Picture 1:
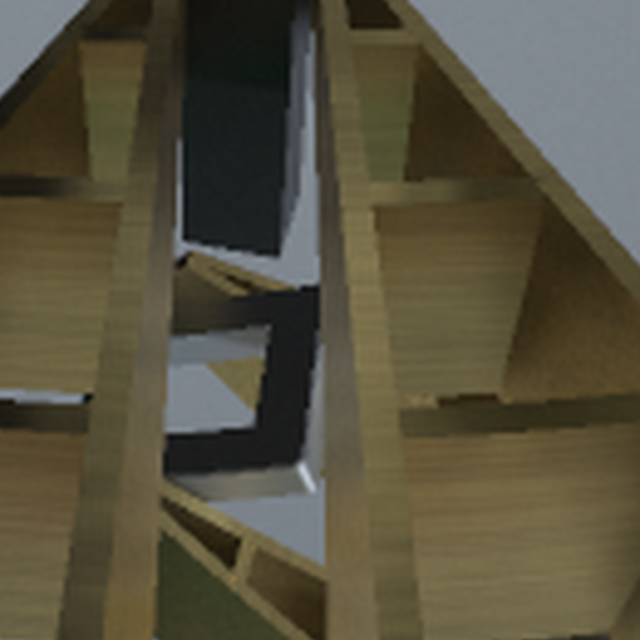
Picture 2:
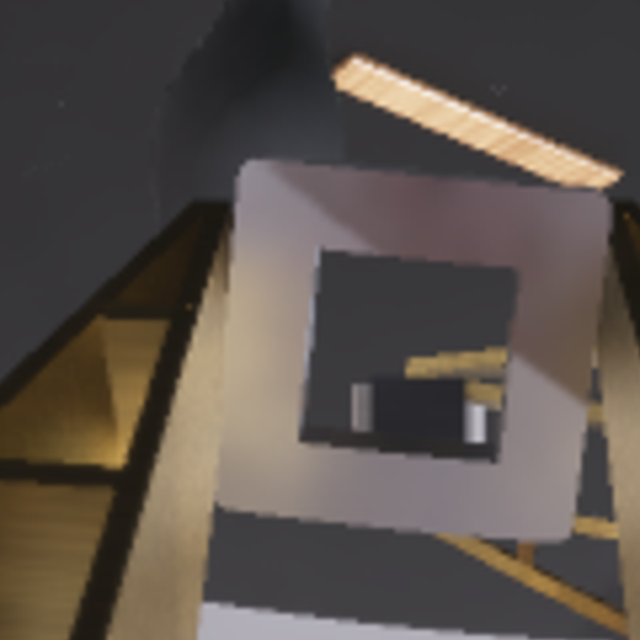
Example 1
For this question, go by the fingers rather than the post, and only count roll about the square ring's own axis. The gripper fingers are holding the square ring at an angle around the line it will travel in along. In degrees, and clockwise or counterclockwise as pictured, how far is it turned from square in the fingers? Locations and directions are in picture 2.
6 degrees, clockwise
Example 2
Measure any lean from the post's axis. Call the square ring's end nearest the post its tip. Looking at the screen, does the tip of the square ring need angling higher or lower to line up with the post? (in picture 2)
Lower
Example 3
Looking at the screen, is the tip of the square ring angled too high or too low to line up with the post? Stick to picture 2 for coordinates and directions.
Too high
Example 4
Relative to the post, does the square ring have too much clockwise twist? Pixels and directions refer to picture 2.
Yes.
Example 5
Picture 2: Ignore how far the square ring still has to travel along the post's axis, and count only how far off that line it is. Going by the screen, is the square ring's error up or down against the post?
The error is up on the screen.
